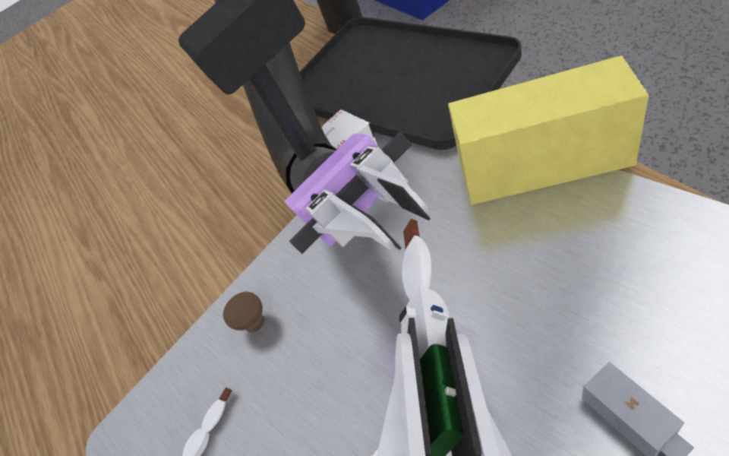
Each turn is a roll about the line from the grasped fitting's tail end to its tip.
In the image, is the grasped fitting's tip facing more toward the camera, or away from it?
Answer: Away
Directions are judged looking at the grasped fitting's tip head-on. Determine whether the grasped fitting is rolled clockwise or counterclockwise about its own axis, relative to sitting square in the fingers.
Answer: Counterclockwise
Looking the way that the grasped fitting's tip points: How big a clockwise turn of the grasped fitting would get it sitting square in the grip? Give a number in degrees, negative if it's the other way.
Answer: -23
